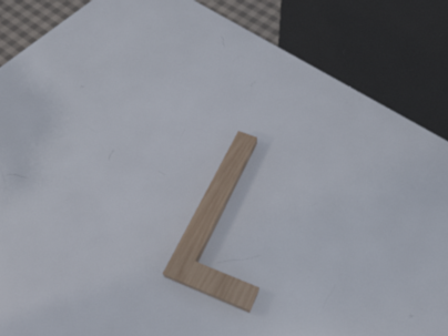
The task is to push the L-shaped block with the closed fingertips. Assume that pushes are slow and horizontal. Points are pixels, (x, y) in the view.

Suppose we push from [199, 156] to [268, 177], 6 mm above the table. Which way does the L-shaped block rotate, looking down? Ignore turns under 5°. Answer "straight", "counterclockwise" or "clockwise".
clockwise
